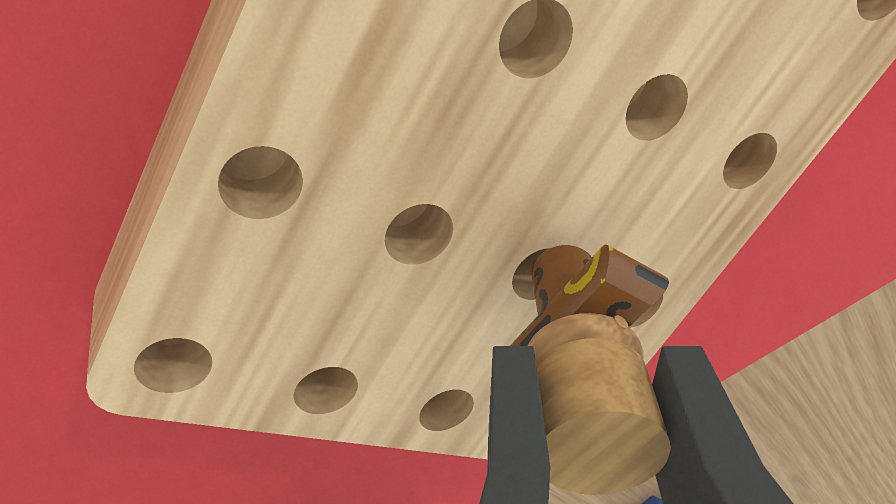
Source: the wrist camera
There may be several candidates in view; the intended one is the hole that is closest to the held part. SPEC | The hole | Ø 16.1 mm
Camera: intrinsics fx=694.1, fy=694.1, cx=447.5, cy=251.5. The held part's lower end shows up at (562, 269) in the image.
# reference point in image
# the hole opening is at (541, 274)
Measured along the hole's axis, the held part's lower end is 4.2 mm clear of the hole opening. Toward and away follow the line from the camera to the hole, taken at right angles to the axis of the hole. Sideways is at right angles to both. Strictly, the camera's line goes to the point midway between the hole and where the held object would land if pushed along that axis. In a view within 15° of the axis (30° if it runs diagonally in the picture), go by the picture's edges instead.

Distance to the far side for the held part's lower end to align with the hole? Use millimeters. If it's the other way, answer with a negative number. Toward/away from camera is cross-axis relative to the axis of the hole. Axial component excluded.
1

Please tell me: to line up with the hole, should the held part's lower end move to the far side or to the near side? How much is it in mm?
Far side, 1 mm

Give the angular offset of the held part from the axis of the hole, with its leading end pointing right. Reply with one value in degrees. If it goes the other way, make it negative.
17

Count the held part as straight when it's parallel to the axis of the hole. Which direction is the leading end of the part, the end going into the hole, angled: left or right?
right

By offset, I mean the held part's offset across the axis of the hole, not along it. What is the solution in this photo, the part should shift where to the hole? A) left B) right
A

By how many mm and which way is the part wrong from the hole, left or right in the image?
5 mm right

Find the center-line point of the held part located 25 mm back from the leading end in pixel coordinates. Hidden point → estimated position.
(578, 340)

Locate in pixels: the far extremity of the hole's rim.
(554, 291)

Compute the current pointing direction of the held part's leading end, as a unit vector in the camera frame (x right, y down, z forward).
[0.00, -0.60, 0.80]

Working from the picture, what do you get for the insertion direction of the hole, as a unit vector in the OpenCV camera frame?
[-0.33, -0.56, 0.76]

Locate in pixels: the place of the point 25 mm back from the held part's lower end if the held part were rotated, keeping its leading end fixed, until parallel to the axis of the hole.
(615, 334)

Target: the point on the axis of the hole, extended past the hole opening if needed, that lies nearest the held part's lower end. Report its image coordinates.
(548, 284)

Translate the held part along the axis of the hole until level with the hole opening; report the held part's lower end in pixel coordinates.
(555, 259)
